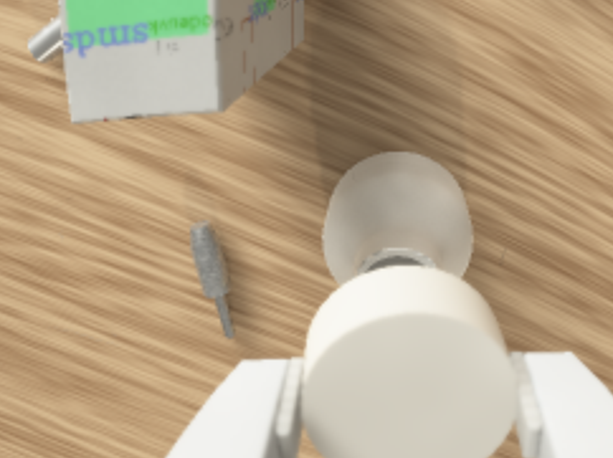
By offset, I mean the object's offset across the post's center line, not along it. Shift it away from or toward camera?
Away
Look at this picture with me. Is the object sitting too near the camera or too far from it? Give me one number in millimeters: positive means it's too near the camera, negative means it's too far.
+25 mm
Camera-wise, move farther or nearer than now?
Farther
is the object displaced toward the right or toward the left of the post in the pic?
toward the right
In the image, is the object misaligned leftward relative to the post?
No
